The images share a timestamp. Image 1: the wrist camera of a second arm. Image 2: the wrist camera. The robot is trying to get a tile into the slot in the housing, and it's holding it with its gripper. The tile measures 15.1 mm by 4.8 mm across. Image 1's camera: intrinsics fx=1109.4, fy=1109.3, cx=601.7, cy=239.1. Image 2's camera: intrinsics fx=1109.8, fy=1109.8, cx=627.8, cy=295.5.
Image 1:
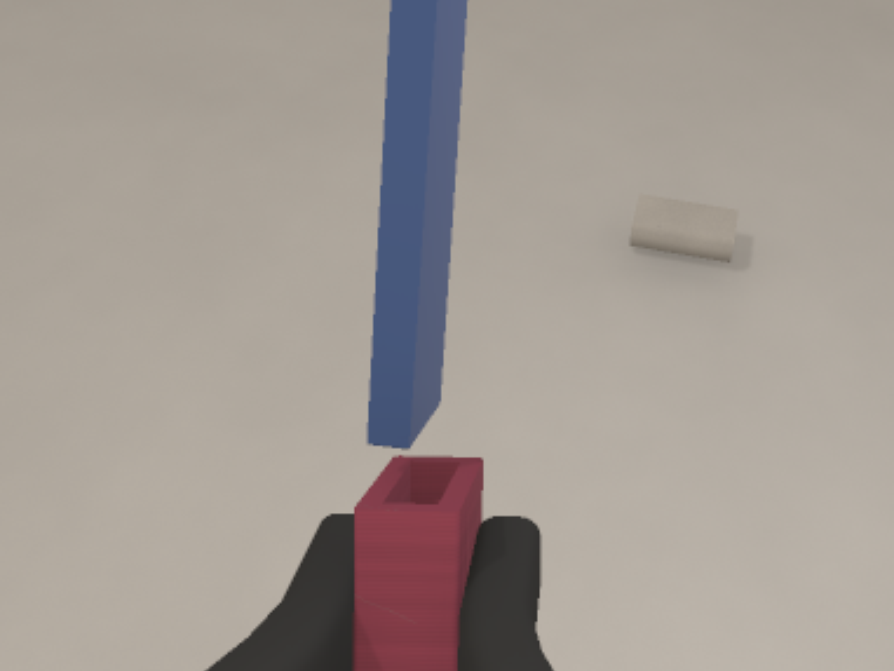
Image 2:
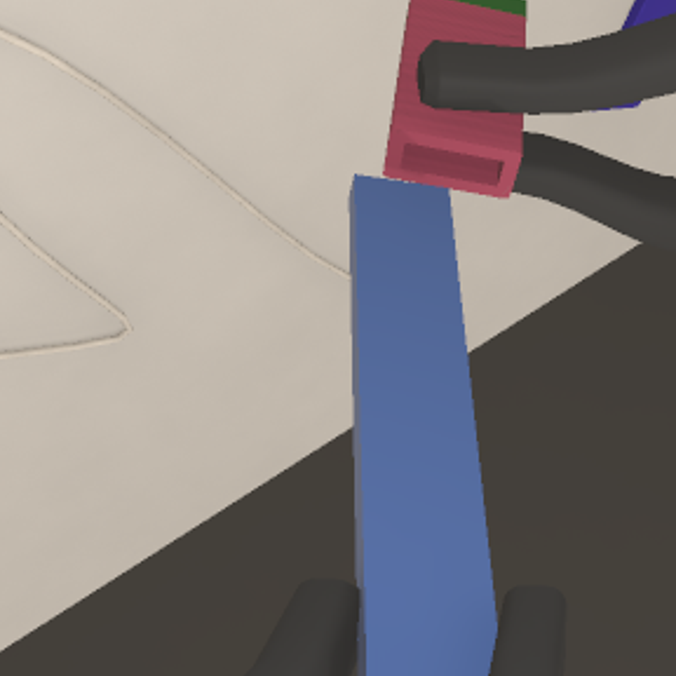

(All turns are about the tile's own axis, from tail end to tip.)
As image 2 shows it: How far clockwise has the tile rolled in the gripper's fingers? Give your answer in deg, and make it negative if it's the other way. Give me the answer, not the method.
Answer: 18

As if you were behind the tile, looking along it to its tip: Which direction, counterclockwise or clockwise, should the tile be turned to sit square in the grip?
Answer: Counterclockwise
